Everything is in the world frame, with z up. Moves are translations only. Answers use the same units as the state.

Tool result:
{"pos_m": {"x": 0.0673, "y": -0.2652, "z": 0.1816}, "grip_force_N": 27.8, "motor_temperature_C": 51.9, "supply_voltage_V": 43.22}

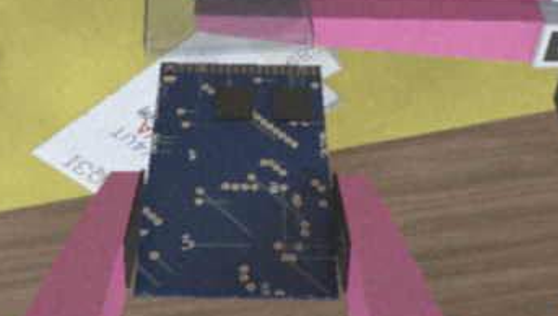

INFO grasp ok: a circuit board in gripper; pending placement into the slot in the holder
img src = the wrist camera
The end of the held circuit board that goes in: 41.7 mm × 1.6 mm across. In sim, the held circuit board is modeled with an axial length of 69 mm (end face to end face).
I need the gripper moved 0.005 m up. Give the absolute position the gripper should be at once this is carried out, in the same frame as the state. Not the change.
{"x": 0.0673, "y": -0.2652, "z": 0.1866}
